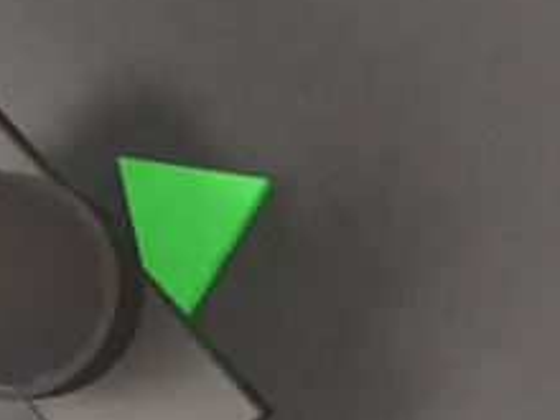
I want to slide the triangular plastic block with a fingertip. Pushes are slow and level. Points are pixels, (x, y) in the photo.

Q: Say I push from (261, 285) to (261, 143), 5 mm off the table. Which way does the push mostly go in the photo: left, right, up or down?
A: up

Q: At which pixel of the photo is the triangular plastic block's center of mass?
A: (185, 229)

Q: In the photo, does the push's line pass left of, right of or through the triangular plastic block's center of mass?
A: Right of it

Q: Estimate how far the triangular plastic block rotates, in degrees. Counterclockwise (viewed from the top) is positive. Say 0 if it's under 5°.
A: 24
